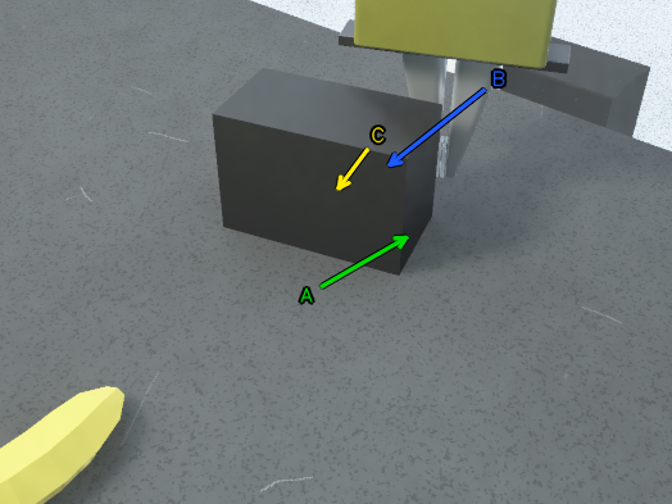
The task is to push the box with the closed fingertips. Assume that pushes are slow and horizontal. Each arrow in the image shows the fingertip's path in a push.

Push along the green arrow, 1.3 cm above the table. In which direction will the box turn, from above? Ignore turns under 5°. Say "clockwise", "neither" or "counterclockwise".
counterclockwise
